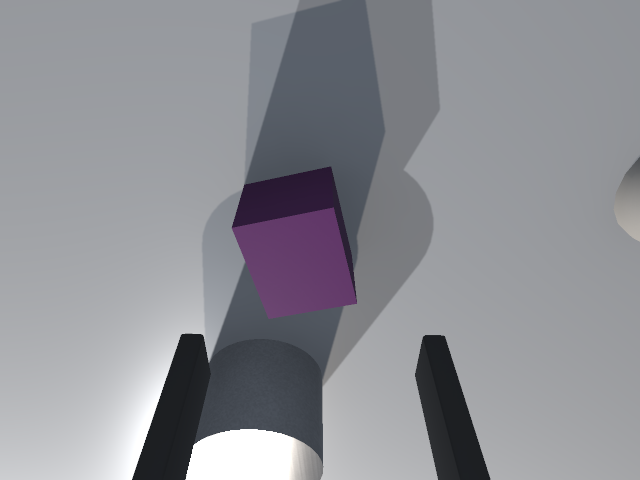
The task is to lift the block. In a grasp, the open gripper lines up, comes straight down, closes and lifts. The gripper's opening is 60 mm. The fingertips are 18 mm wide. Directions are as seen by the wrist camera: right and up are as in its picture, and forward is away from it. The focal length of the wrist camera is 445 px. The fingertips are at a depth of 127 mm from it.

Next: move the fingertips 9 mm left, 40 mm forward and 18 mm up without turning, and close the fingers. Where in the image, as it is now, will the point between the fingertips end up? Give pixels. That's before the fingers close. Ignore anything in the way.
[291, 278]

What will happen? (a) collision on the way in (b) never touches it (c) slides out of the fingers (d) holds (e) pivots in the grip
b

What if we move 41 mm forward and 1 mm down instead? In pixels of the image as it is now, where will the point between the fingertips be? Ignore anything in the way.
[314, 328]

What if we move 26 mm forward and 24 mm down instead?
[314, 404]

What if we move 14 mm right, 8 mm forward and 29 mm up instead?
[361, 251]

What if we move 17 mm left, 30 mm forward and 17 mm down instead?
[266, 379]

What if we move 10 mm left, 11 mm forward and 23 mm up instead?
[282, 271]

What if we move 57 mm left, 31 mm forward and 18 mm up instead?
[154, 279]

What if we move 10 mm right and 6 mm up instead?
[346, 334]

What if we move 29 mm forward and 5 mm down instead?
[314, 346]
